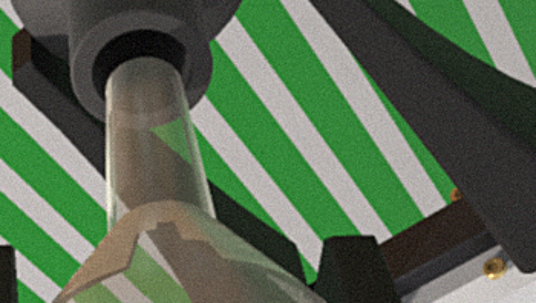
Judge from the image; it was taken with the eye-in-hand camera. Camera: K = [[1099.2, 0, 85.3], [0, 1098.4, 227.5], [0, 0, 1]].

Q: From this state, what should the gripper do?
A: It's lined up and straight, so guide it straight in.
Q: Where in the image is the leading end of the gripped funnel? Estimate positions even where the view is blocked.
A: (144, 89)
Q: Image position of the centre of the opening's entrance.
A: (141, 72)
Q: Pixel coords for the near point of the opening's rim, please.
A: (136, 29)
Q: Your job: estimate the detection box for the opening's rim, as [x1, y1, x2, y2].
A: [91, 29, 192, 114]
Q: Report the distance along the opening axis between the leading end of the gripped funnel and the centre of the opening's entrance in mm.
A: 3.9 mm
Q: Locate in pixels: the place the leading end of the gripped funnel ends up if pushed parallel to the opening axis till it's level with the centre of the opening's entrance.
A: (142, 75)
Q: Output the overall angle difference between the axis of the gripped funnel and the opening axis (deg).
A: 0°
